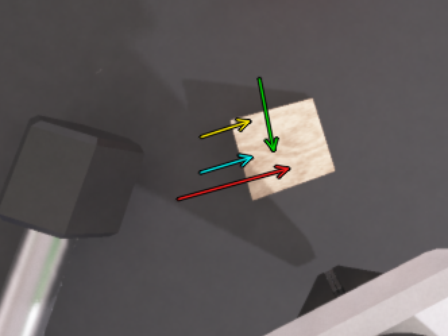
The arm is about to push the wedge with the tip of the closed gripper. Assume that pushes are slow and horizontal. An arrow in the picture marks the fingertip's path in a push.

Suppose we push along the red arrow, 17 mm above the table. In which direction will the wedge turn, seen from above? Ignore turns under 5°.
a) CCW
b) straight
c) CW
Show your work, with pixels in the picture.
The push goes from (178, 199) to (287, 168).
In the picture, it goes mostly right.
The center of mass is at (273, 149).
The push's line passes below the center of mass.
Pushing right, below the center of mass, turns it counterclockwise.
Answer: a
